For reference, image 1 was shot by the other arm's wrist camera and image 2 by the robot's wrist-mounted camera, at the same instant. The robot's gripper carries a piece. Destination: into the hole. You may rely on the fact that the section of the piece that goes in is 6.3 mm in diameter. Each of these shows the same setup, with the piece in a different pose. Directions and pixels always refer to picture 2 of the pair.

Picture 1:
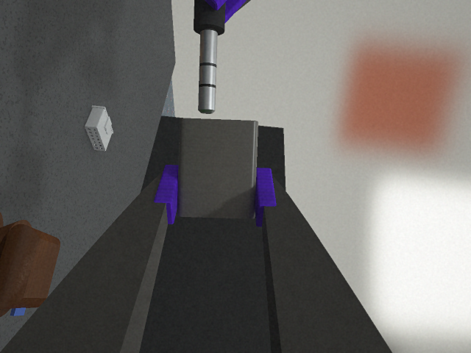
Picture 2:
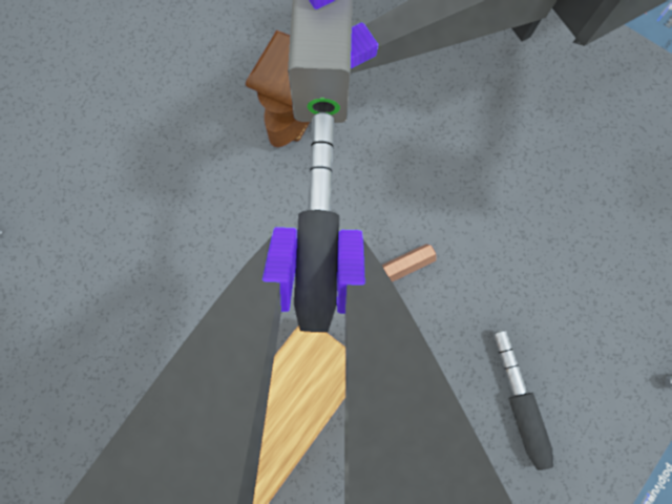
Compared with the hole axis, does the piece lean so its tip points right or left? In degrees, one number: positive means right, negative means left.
0
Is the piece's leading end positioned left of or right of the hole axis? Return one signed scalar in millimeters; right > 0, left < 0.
0
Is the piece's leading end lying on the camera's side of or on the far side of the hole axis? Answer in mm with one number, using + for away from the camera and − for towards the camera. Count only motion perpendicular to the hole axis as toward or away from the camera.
0
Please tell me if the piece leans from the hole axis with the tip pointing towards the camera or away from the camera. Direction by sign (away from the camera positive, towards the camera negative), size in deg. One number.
0
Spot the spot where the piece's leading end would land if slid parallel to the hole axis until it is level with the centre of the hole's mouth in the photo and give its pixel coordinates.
(323,107)
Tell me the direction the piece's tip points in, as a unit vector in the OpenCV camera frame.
[0.03, -0.97, 0.23]

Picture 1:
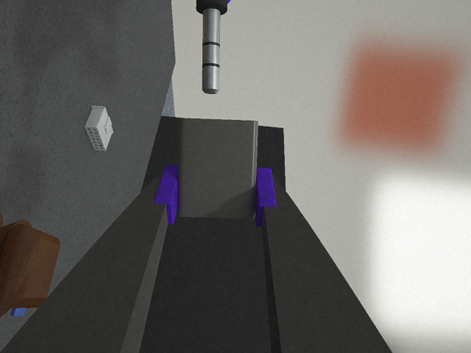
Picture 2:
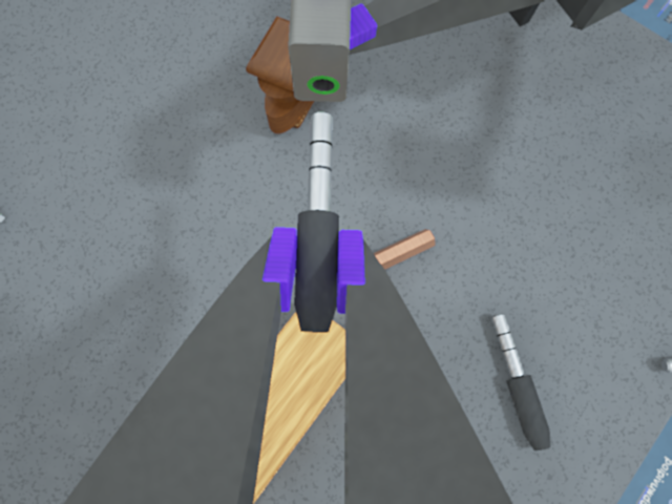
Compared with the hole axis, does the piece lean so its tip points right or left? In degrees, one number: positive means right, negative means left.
-1
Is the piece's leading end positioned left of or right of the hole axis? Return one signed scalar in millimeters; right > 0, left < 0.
0
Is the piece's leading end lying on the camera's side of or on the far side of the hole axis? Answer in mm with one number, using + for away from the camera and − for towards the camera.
-1
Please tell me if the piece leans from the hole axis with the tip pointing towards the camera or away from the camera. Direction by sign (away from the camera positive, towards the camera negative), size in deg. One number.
-1
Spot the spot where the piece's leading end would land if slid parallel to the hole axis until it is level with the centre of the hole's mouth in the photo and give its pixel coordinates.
(323,82)
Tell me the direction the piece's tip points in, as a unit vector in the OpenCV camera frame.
[0.02, -0.98, 0.21]

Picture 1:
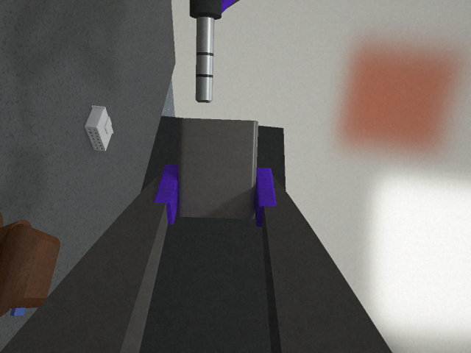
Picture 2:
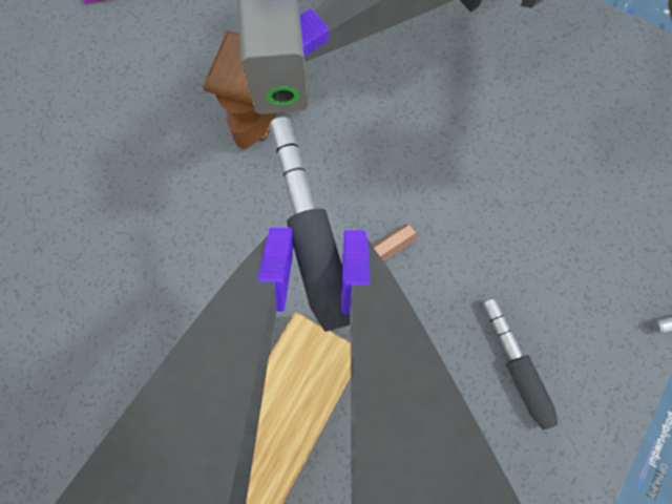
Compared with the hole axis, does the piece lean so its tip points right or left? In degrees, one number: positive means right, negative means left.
-10
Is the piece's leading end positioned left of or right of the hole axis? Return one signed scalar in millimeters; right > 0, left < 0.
-2
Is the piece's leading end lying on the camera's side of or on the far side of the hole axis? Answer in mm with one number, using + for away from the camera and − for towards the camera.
+1
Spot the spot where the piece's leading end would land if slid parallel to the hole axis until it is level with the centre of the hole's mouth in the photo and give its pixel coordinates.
(277,99)
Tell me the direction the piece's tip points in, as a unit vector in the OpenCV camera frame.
[-0.28, -0.94, 0.22]

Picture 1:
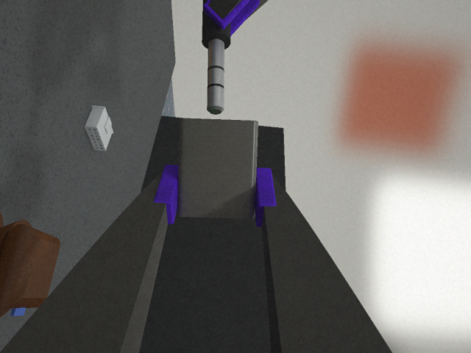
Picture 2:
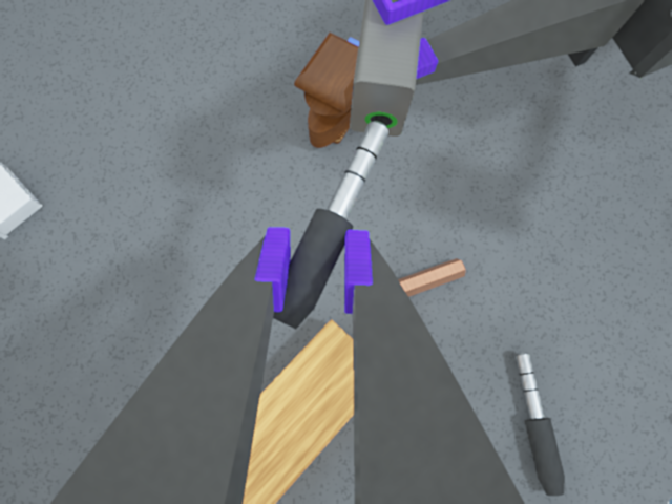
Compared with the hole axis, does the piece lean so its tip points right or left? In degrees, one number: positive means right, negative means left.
+18
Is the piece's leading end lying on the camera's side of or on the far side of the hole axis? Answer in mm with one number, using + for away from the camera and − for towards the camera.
-3
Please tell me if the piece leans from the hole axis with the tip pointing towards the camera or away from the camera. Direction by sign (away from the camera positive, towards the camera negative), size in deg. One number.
-1
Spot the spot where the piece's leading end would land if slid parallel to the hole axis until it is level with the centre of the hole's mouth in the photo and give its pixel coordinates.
(381,114)
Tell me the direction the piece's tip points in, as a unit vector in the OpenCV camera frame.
[0.43, -0.89, 0.18]

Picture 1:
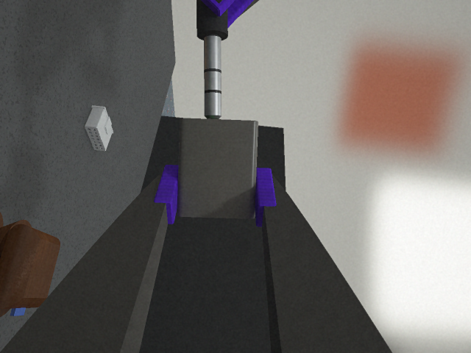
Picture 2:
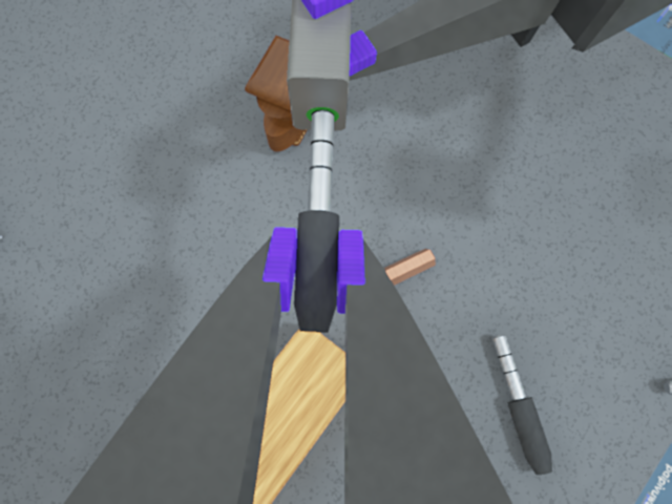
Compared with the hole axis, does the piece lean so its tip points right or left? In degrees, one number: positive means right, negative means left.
0
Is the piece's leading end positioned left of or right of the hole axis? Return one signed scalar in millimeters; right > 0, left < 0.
0
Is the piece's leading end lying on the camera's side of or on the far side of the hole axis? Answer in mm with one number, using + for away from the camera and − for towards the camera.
-2
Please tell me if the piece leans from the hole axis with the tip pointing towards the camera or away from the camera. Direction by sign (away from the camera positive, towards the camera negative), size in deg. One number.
-2
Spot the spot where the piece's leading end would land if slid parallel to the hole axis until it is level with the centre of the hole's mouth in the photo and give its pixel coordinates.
(323,111)
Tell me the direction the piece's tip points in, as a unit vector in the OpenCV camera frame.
[0.03, -0.98, 0.20]
